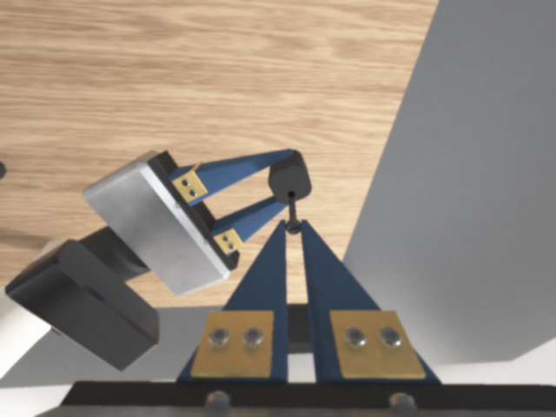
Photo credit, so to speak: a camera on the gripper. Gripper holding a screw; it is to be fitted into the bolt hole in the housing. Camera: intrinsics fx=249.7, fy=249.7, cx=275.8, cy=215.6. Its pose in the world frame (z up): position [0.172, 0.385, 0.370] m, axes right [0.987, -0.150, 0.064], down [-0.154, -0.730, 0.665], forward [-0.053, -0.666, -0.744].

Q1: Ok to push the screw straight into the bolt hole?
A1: Yes. It's lined up and straight, so push it straight in.
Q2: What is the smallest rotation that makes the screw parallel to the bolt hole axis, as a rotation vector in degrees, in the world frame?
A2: [0, 0, 0]
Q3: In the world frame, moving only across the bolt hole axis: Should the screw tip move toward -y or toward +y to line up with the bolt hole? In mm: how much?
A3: 0.0 mm
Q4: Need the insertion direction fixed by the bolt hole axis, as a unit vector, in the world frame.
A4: [0.05, -0.23, -0.97]
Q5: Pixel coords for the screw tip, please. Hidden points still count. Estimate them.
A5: (291, 200)
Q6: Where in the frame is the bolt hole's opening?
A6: (291, 194)
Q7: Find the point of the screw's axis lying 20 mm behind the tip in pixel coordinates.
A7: (292, 217)
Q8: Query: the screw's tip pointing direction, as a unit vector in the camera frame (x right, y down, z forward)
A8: [0.03, -0.49, 0.87]
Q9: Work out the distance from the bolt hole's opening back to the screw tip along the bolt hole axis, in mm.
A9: 8.2 mm
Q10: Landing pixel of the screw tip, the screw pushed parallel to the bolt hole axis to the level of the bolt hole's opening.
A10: (291, 194)
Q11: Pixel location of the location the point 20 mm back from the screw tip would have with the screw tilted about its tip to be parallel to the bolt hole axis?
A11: (292, 217)
